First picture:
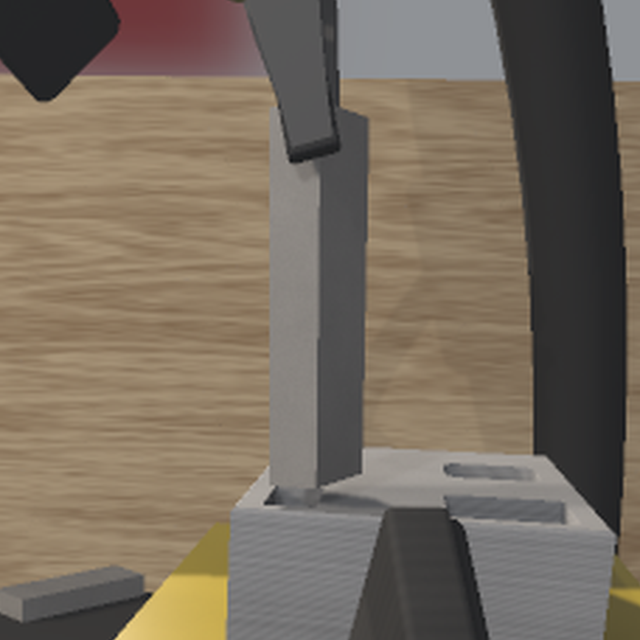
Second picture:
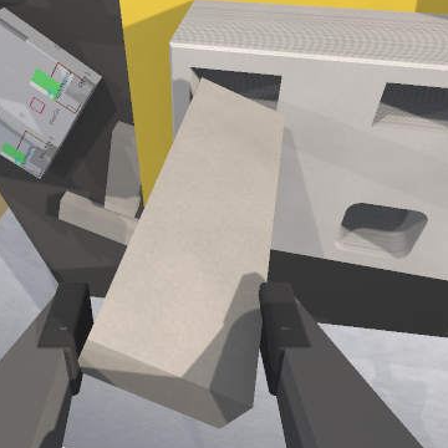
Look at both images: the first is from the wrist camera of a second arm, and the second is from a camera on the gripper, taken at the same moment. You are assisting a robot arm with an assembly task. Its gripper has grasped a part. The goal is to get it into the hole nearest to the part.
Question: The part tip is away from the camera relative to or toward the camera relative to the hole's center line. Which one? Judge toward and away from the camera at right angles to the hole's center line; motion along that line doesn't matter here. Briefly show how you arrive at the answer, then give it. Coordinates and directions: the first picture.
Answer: The first picture: leading end at (317, 479), hole at (295, 495)
The second picture: leading end at (234, 113), hole at (233, 90)
Let g be the gap along the axis, d the offset away from the first picture's camera, and s the offset to the right in the first picture
s ≈ 5.9 mm
In the first picture it looks 4.9 mm out along the axis: 0.98 g + 0.18 d = 4.9
In the second picture it looks 2.7 mm across the axis (right is positive): 0.96 d + 0.28 s = 2.7
Solving: g = 4.8 mm, d = 1.1 mm
Answer: away
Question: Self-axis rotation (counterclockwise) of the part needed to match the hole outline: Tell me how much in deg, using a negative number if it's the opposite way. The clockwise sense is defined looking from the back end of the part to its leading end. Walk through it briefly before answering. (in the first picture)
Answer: Across its leading end, its midline runs from (294, 477) to (340, 481)
Matched to the hole, that would run from (291, 479) to (342, 479)
So it's rolled about 21° clockwise
Answer: 21
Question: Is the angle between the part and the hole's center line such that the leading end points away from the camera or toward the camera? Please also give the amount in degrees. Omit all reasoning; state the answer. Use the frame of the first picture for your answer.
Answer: 1 deg toward
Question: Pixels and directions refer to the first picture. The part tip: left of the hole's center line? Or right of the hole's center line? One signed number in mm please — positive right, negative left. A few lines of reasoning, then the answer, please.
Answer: Leading end at (317, 479), hole at (295, 495)
Gap along the axis ≈ 4.8 mm
Pushed straight in, it lands at (316, 496)
Its miss has a component of 20.9 px right
Scale that way ≈ 3.57 px/mm
Offset = 20.9 / 3.57 = 5.9 mm
Answer: 5.9
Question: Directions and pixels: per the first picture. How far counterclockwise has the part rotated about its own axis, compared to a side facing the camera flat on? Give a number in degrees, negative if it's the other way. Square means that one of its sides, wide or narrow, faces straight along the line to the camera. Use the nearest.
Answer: -25
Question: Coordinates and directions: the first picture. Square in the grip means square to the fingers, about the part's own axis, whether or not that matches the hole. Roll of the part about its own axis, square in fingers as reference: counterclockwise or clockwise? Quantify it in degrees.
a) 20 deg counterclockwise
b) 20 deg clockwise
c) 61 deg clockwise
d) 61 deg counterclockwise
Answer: b
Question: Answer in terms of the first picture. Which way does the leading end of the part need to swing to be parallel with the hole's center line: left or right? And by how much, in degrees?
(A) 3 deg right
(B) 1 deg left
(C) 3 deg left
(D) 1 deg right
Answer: C
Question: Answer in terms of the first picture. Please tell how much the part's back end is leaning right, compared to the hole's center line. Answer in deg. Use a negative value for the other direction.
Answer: -3
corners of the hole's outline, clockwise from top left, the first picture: (276, 485), (325, 488), (316, 507), (262, 504)
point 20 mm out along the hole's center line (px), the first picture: (298, 425)
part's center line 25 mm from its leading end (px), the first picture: (317, 389)
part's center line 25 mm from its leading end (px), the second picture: (222, 155)
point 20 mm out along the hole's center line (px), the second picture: (223, 123)
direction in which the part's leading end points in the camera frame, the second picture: [0.24, -0.66, 0.71]
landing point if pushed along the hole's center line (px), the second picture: (236, 105)
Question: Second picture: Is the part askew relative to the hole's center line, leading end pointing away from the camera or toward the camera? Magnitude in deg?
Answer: 3 deg away
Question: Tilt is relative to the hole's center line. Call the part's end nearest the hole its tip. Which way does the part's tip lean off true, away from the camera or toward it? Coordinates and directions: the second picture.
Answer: Away
